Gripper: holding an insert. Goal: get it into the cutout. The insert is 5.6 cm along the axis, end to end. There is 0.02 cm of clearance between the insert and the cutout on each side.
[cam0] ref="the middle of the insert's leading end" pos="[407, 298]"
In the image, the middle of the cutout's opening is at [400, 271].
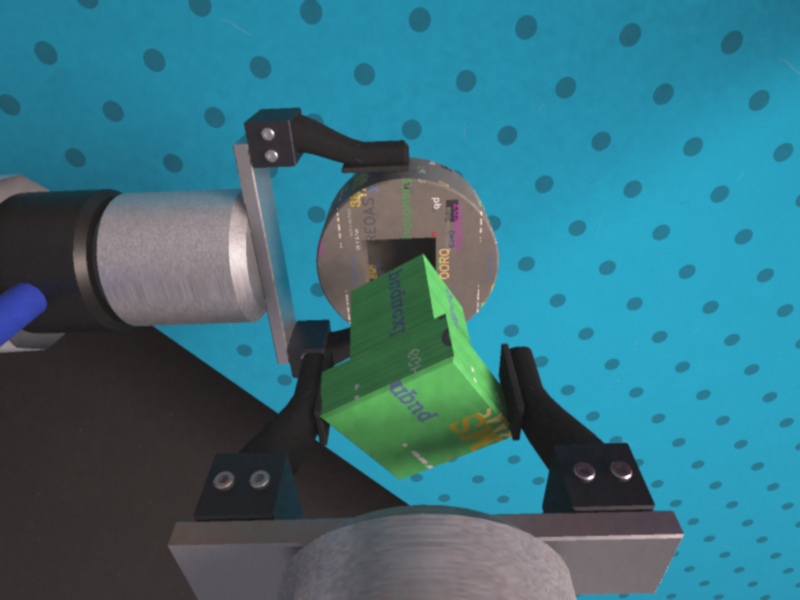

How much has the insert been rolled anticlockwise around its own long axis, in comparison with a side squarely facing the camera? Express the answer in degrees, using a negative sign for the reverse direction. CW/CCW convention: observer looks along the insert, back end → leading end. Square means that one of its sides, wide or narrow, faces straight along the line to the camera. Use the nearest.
26
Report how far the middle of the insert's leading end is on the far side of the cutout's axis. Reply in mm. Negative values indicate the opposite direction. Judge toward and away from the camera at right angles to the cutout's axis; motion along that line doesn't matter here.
-4.7
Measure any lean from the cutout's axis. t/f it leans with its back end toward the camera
false
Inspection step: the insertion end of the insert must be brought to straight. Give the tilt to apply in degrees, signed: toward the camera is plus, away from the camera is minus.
-10°
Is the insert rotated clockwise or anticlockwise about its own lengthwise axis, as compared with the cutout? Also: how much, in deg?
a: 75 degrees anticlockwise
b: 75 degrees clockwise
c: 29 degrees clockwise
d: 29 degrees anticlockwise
d
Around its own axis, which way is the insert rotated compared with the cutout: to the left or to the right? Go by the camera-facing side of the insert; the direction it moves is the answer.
left
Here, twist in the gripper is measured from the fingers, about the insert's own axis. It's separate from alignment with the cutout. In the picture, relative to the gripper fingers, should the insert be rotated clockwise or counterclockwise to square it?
It should be rotated clockwise.
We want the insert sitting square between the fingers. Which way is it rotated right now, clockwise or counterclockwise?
Right now it's rotated counterclockwise, by 29°.
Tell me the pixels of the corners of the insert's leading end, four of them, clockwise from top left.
[353, 290], [421, 254], [458, 305], [394, 336]
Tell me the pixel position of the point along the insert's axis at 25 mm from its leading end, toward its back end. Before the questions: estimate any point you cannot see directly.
[413, 348]
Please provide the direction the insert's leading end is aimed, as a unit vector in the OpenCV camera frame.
[-0.07, -0.66, 0.75]
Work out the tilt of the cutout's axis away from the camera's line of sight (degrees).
28
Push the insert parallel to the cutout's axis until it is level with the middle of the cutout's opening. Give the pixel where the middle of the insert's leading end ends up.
[406, 261]
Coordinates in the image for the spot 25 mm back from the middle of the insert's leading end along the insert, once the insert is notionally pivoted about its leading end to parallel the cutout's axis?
[408, 338]
